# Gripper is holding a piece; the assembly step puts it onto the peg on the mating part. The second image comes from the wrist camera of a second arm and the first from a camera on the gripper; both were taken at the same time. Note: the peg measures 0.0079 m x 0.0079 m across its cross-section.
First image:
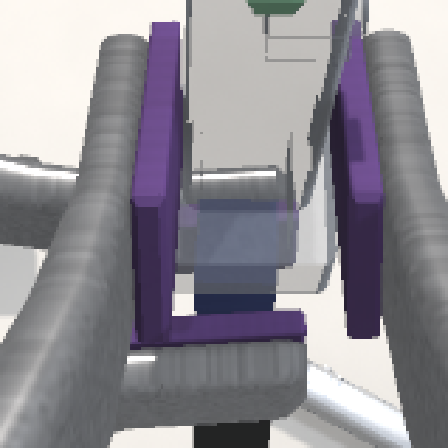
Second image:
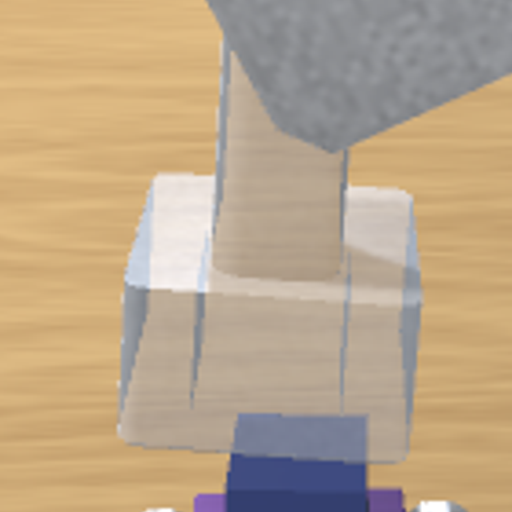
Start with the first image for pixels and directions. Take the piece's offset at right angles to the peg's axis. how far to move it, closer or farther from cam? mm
closer, 2 mm
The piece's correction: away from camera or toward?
Toward the camera.
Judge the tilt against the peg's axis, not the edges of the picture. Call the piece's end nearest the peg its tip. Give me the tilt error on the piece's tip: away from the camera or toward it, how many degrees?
Away from the camera, 5°
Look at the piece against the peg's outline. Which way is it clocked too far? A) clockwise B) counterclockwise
B
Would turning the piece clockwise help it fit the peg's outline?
Yes.
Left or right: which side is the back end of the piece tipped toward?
Right
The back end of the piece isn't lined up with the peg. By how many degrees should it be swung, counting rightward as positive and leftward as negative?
-2°
